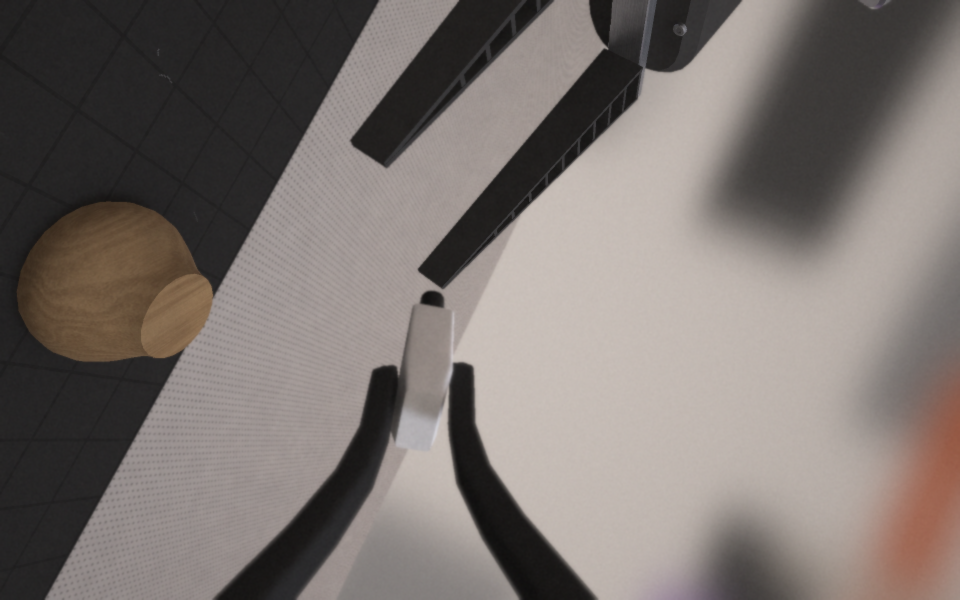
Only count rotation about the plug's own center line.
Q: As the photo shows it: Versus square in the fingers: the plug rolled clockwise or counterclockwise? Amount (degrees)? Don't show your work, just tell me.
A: clockwise, 14.9 degrees
